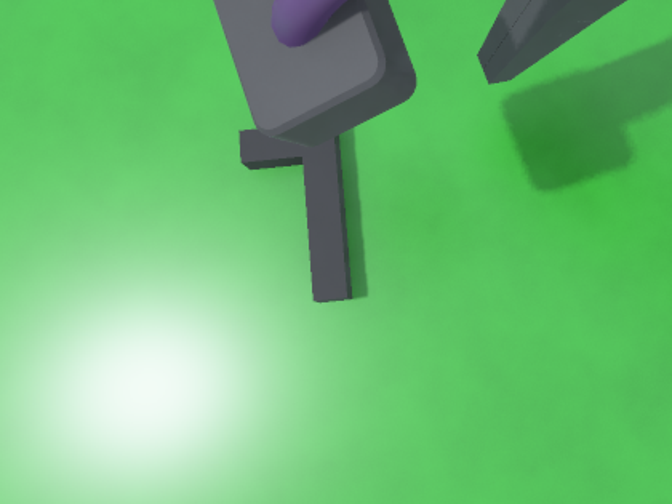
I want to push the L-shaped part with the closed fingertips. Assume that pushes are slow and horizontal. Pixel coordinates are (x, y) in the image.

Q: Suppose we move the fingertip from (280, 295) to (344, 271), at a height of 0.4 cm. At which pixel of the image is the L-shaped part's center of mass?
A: (313, 195)

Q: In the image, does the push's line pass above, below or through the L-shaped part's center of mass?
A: Below it

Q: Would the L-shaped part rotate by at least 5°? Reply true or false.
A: true
